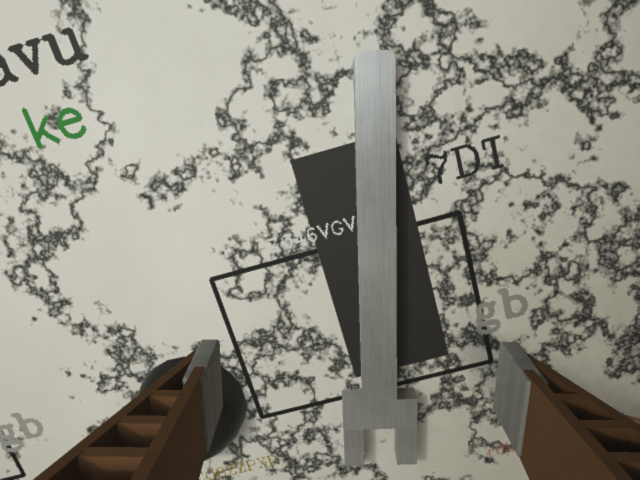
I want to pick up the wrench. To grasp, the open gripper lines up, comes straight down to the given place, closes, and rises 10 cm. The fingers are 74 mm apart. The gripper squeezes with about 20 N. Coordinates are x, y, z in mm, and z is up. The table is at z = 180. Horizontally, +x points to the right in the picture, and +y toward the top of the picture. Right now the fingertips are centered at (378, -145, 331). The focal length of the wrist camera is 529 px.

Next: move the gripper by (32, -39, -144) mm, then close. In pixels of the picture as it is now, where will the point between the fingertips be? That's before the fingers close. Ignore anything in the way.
(398, 298)

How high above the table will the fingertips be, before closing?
7 mm

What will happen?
It's held firmly, and lifts cleanly.

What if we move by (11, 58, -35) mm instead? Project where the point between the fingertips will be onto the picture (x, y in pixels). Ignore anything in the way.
(392, 143)

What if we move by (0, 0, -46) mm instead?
(350, 305)

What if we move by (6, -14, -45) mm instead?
(366, 343)

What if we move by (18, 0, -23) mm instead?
(412, 335)

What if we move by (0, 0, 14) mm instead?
(362, 404)

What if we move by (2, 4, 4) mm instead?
(368, 367)

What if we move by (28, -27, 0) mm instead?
(454, 458)
